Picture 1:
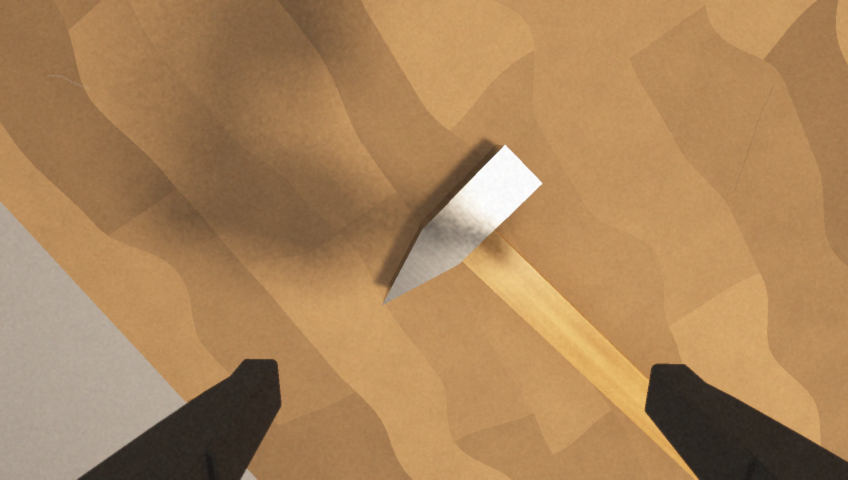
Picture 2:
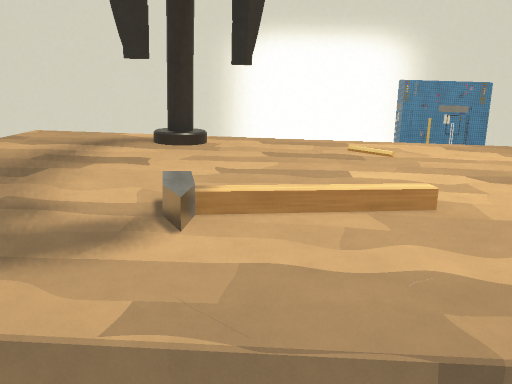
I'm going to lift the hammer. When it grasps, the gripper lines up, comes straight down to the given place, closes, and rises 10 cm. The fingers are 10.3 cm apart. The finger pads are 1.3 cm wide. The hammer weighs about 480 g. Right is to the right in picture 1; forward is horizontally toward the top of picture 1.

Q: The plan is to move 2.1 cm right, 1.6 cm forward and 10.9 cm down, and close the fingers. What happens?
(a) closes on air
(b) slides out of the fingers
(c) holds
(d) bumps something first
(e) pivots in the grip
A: c

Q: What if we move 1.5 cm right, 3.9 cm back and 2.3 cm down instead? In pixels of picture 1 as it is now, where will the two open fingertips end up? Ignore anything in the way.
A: [354, 439] and [639, 443]

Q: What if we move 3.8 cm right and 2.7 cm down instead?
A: [417, 337] and [714, 340]
